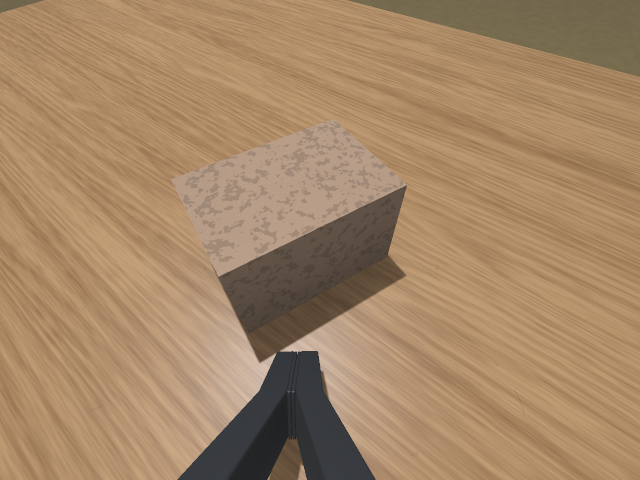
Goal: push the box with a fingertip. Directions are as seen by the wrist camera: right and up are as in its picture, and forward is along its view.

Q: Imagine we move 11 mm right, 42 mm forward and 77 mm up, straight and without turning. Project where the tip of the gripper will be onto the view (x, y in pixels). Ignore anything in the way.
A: (326, 184)

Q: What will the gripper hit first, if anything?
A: The box
